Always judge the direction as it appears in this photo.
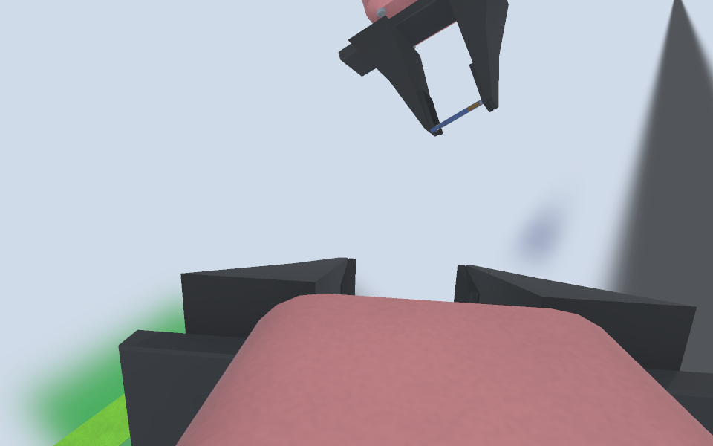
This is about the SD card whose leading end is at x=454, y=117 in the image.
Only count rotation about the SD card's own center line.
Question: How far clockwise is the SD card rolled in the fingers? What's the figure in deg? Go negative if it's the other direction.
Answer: -5
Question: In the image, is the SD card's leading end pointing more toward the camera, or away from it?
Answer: toward
